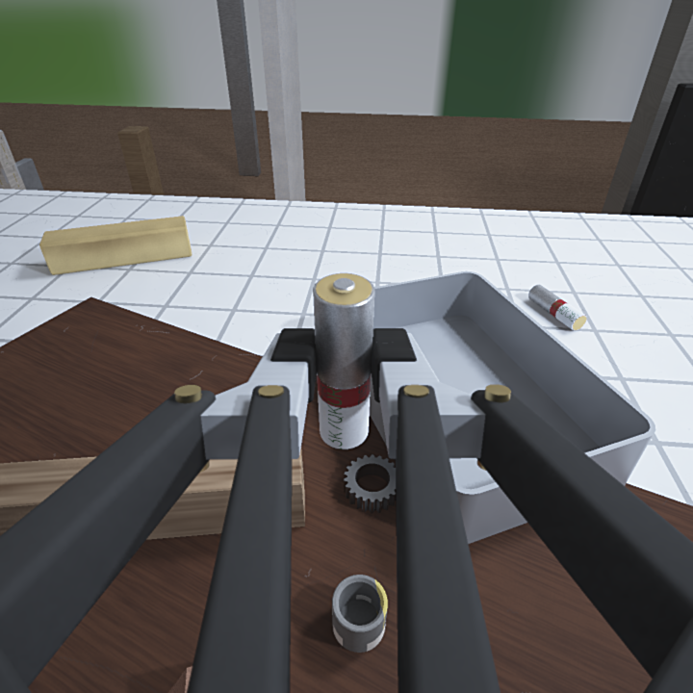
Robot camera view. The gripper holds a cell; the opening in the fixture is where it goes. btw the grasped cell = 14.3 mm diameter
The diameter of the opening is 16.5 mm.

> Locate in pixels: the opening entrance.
(359, 601)

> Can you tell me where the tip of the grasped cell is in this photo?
(344, 430)

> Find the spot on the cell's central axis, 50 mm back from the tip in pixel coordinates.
(343, 288)

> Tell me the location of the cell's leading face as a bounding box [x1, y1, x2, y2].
[319, 412, 367, 449]

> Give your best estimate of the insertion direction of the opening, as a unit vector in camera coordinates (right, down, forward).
[-0.01, 0.80, 0.60]

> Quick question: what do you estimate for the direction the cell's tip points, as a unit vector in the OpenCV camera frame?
[-0.01, 0.77, 0.64]

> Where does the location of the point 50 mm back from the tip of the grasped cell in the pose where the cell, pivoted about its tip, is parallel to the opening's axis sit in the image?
(343, 282)

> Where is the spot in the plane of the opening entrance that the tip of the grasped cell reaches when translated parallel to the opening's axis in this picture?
(344, 578)

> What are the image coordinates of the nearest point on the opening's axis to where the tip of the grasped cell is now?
(365, 454)

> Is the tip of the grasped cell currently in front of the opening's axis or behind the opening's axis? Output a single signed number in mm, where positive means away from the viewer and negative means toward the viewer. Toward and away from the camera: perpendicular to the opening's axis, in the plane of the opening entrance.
+9

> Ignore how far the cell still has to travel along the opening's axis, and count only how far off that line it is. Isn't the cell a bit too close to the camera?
No

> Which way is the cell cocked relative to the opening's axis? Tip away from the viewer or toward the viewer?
away

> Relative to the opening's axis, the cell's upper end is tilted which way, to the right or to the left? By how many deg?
0°
